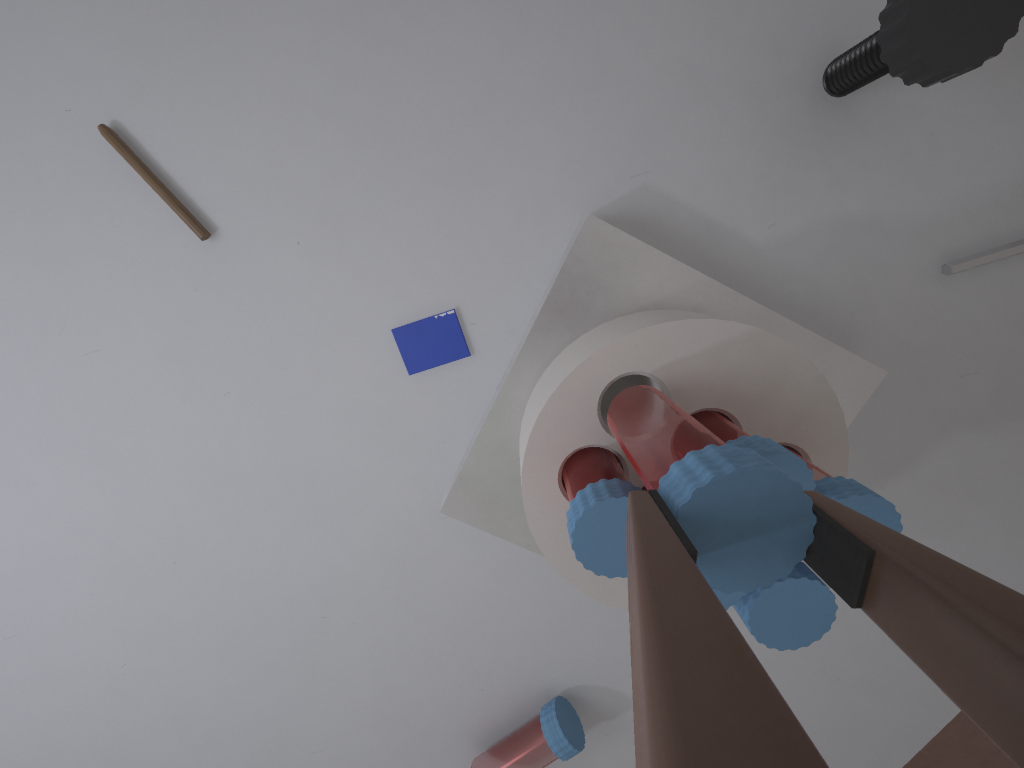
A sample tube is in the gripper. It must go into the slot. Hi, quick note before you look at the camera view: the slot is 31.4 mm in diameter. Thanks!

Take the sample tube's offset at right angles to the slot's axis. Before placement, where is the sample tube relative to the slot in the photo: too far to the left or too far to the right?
It's too far to the left.
